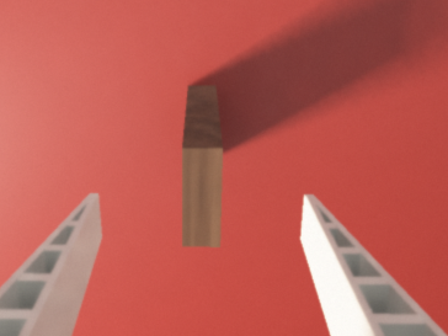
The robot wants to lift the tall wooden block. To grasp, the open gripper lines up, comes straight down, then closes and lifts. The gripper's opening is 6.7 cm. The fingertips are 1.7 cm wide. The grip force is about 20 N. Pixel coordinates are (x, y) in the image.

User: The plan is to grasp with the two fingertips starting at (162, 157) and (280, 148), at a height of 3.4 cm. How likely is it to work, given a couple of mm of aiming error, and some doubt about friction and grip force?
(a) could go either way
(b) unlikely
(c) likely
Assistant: c
